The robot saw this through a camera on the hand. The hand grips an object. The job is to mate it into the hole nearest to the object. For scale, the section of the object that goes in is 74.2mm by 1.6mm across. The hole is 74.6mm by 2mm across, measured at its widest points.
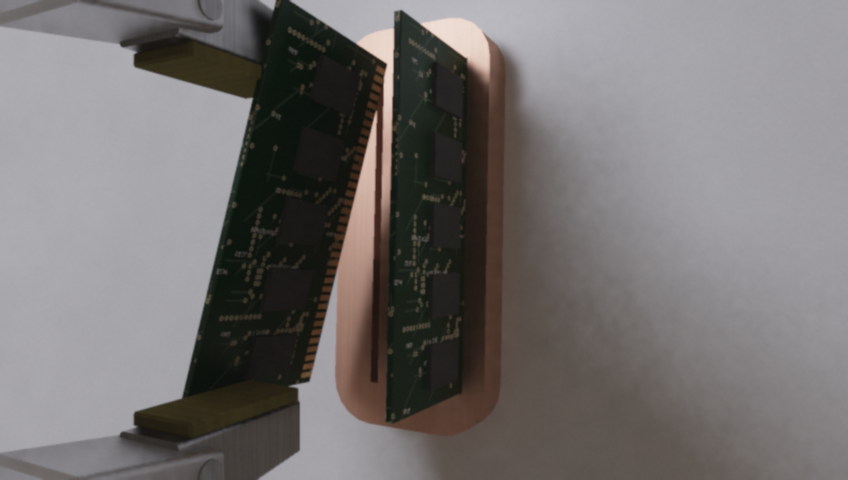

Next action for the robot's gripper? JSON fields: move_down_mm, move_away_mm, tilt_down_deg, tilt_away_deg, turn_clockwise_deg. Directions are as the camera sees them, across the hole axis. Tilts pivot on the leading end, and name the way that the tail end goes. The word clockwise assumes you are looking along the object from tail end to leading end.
{"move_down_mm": -0.5, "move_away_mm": -2.6, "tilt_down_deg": 2, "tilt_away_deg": 0, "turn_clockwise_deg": -13}
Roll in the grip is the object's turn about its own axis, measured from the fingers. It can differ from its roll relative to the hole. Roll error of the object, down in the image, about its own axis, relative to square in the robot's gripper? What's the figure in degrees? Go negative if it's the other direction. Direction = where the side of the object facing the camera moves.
14
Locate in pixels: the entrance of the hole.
(377, 225)
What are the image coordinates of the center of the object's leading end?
(345, 224)
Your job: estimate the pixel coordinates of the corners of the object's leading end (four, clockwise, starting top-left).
(380, 70), (386, 70), (311, 375), (306, 373)
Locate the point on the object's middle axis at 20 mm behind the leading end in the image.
(288, 214)
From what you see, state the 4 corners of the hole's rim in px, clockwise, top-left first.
(377, 75), (384, 74), (377, 377), (370, 377)
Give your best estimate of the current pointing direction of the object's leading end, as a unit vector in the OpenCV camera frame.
[0.47, 0.08, 0.88]
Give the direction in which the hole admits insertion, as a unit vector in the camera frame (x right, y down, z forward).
[0.47, 0.04, 0.88]
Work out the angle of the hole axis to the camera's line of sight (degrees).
32 degrees
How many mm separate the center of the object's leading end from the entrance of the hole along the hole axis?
9.4 mm
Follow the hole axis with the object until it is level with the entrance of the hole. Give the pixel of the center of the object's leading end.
(368, 226)
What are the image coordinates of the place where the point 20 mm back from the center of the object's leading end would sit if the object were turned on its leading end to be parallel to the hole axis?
(288, 218)
